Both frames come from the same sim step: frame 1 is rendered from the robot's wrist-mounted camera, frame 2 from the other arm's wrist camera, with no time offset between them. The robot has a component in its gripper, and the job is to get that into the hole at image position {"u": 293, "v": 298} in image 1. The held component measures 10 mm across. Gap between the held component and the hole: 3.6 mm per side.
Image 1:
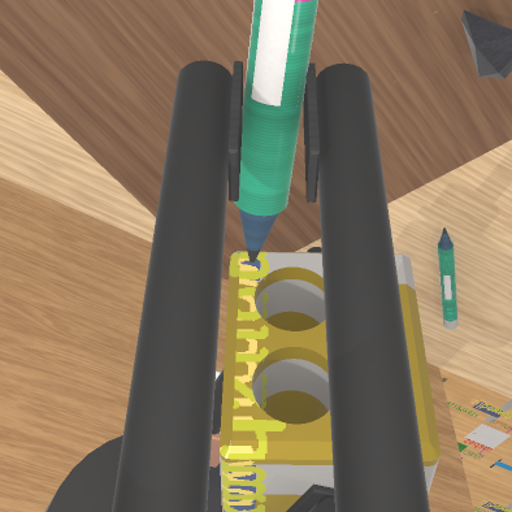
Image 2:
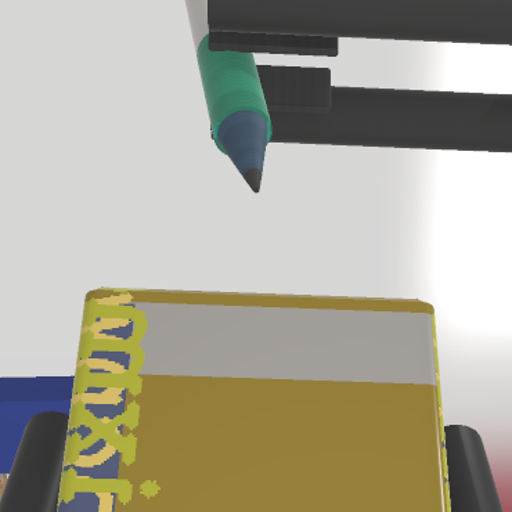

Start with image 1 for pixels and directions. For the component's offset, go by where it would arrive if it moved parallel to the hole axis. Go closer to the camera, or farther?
Farther.
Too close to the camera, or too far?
Too close.
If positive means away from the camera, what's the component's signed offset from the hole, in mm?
-9.3 mm
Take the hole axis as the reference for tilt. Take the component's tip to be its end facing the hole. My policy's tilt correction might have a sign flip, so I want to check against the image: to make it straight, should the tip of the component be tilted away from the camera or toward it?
The tip should be tilted away from the camera.
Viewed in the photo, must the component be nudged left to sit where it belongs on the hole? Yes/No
No
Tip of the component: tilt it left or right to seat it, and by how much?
Right by 5°
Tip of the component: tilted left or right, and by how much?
Left by 5°
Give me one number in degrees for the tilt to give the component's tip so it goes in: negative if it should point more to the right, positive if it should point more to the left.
-5°
